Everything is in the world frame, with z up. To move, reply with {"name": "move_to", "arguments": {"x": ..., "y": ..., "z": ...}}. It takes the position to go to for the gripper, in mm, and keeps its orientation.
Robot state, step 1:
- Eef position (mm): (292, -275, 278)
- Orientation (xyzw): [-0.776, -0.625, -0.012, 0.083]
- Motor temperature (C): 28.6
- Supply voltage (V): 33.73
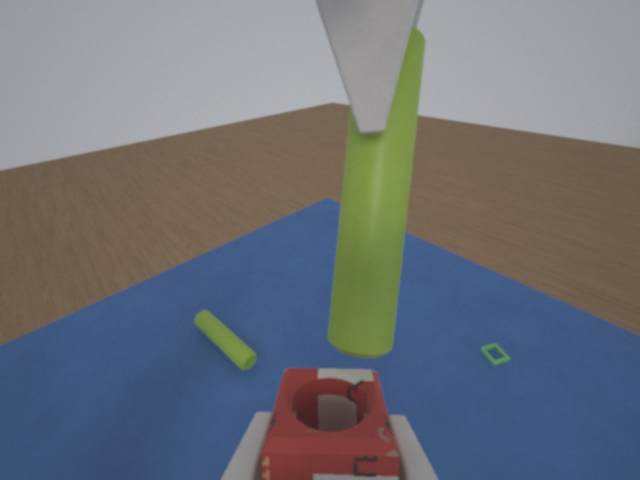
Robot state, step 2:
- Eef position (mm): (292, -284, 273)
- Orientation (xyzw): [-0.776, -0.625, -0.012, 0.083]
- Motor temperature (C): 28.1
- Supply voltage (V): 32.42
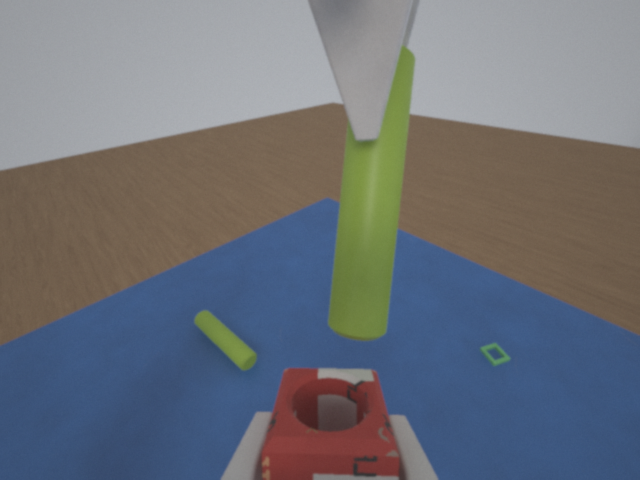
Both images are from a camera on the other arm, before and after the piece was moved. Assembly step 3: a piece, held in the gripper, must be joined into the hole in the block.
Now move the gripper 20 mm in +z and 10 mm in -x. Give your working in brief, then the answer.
Now at (292, -284, 273)
Move by (-10, 0, 20)
x: 292 - 10 = 282
y: -284 + 0 = -284
z: 273 + 20 = 293
=> {"name": "move_to", "arguments": {"x": 282, "y": -284, "z": 293}}

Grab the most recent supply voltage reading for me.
32.42 V
